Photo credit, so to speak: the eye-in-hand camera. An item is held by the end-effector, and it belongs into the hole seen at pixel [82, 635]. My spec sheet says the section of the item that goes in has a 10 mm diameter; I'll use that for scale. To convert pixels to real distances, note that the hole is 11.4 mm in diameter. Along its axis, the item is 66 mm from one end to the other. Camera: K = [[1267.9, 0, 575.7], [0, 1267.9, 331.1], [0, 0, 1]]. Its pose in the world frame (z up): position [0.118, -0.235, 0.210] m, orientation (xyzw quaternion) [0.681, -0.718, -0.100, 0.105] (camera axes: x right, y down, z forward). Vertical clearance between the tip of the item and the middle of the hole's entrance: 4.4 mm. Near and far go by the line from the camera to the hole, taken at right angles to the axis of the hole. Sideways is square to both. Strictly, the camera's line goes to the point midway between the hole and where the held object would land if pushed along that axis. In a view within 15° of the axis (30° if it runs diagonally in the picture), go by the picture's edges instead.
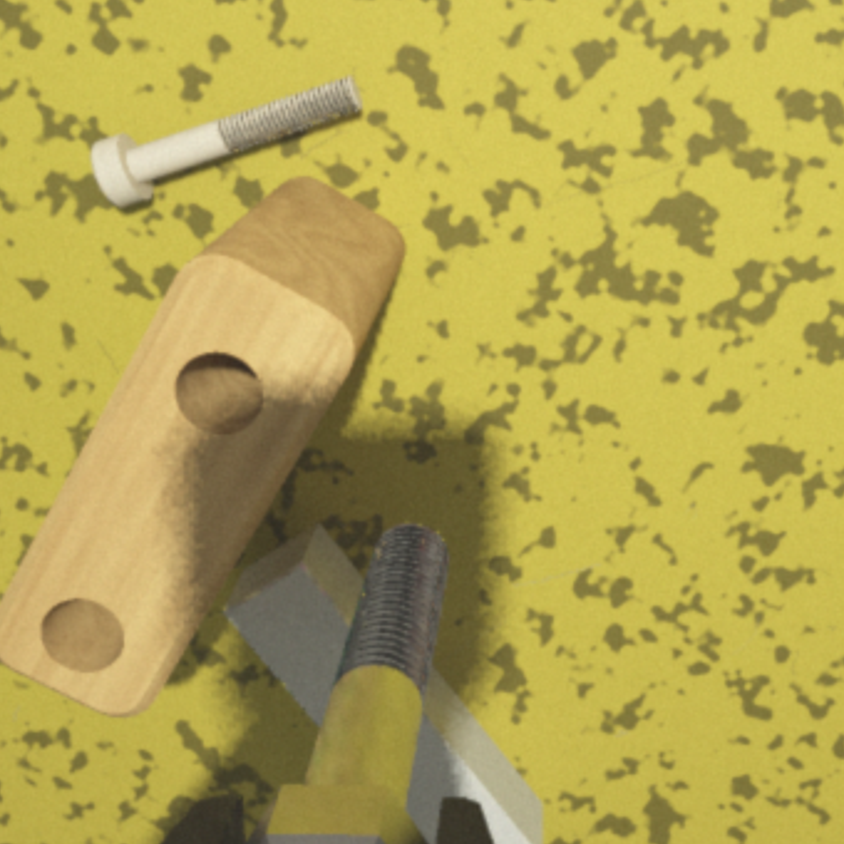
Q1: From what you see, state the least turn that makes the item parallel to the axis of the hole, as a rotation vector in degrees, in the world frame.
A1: [0, 0, 0]

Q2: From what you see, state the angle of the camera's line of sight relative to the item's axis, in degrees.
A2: 27

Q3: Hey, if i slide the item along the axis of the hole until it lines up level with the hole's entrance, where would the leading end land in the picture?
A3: (415, 540)

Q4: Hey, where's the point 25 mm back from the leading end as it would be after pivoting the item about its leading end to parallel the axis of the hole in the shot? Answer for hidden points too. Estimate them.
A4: (387, 657)

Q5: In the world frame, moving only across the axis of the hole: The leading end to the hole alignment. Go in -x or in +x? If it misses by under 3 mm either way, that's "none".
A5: -x

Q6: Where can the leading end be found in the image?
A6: (412, 555)

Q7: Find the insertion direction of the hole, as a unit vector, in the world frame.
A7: [0.00, 0.00, -1.00]

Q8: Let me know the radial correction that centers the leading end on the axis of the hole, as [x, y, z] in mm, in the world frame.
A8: [-11.7, 46.5, 0.0]

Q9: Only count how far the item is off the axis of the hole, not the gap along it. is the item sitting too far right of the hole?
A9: yes

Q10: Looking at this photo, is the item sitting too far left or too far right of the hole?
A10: It's sitting too far right.

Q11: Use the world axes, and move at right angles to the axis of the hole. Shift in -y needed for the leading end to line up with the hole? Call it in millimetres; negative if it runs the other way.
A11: -46.5

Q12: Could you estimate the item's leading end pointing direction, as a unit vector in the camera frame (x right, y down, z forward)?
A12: [-0.01, -0.29, 0.96]

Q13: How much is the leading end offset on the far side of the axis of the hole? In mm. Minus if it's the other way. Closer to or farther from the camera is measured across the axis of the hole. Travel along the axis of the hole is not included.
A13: -33.3

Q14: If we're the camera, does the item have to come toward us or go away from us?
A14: away from us
